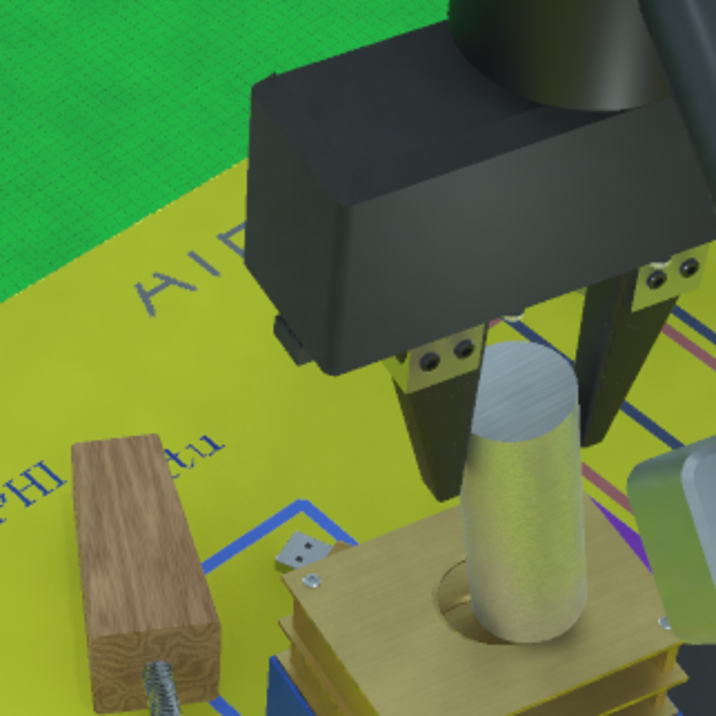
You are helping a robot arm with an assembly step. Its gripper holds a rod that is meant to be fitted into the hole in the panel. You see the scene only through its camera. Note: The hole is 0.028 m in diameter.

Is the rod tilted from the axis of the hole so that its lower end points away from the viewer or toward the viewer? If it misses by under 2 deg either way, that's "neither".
Away

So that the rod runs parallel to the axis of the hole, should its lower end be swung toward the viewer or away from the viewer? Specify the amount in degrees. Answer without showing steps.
7 deg toward

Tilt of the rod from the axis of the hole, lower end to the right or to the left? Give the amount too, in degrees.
8 deg right

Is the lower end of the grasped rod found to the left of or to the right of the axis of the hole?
Right

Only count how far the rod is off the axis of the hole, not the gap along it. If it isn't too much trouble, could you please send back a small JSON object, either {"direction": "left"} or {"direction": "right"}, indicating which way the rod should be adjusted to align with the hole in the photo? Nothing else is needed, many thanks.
{"direction": "left"}
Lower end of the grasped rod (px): (528, 594)
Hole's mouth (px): (496, 597)
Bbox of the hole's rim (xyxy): [437, 552, 554, 643]
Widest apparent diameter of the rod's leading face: 117 px
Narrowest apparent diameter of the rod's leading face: 95 px
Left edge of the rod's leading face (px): (470, 589)
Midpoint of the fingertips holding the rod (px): (512, 461)
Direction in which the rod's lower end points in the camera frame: [0.18, 0.54, 0.82]
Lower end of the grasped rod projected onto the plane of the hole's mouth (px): (527, 601)
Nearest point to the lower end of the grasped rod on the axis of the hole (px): (497, 590)
